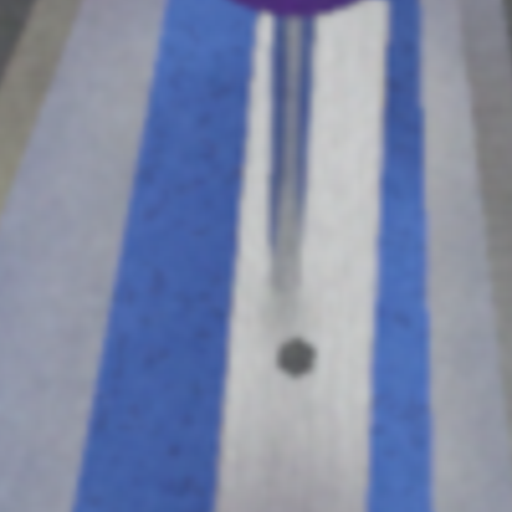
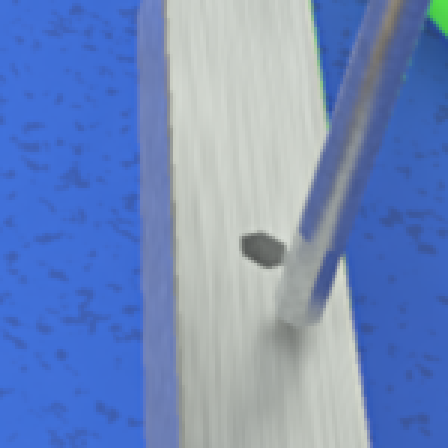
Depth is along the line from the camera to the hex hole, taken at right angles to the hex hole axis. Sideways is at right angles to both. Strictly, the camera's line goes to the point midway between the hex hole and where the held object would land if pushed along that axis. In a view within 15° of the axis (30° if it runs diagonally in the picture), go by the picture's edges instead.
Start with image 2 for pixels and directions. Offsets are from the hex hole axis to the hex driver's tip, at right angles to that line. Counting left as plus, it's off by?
-4 mm
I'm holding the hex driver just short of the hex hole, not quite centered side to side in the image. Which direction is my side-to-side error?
Rightward.
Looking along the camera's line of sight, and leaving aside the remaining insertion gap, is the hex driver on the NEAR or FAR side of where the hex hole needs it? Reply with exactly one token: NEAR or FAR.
NEAR
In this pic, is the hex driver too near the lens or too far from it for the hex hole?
Too near
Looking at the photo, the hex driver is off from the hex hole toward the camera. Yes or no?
Yes
